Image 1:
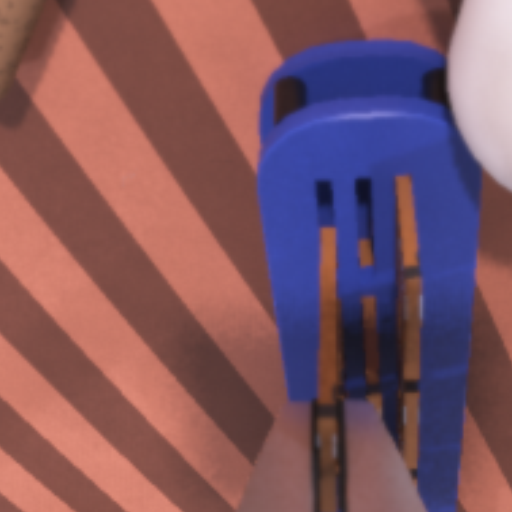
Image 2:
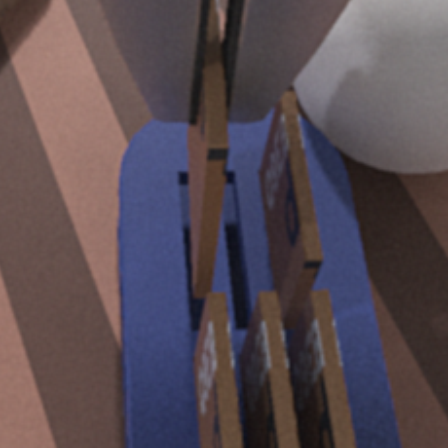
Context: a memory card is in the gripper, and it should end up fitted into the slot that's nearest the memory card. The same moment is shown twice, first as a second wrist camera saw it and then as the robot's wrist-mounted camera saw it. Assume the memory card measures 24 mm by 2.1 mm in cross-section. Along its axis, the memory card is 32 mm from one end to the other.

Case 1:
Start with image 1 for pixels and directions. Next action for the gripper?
Roll the memory card 2° counterclockwise, as seen from its back end. Then guide it straight in.
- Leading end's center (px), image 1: (329, 283)
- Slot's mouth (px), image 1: (327, 235)
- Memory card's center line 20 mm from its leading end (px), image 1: (328, 394)
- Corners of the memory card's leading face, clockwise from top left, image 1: (320, 226), (336, 226), (337, 333), (323, 333)
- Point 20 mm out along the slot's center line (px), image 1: (331, 342)
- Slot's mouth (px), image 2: (192, 247)
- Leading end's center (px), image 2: (198, 213)
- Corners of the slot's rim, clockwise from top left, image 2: (177, 171), (194, 171), (209, 331), (190, 331)
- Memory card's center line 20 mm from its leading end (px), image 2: (206, 121)
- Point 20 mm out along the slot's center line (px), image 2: (205, 168)
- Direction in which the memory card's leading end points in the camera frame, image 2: [0.02, 0.61, 0.79]
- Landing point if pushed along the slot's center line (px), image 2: (193, 247)
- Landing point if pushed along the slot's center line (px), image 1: (327, 236)
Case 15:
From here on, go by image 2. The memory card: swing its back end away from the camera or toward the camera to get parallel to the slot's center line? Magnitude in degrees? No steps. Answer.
1° toward
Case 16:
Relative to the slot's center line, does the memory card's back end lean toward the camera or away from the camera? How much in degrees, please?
1° away
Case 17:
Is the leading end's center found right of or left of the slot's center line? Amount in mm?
0.0 mm
